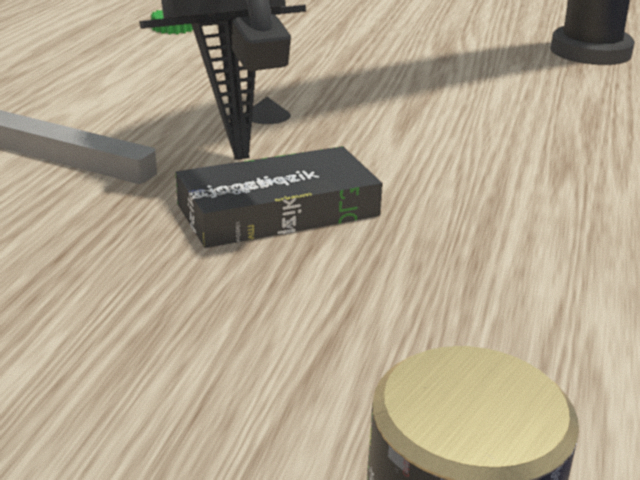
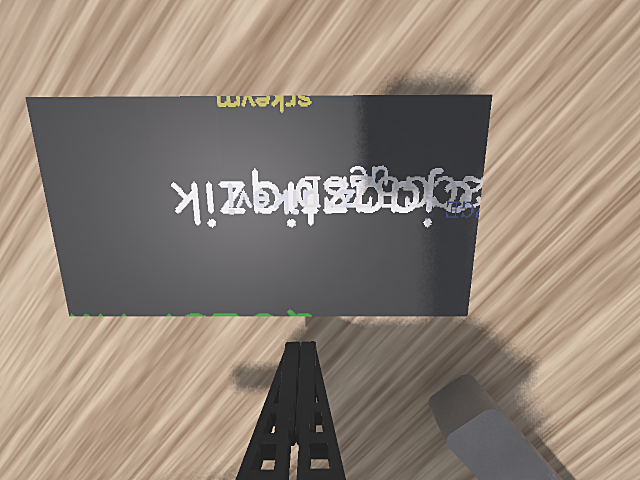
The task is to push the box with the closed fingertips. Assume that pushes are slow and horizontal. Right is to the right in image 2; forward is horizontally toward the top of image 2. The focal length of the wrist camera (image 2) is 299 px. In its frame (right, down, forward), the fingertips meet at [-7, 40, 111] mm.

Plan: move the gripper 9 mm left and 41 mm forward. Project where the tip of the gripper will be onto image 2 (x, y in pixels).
[271, 239]

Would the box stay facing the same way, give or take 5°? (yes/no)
yes

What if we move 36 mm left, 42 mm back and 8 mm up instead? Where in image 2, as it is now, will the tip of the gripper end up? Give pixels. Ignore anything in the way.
[207, 459]

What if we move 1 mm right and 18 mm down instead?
[307, 324]
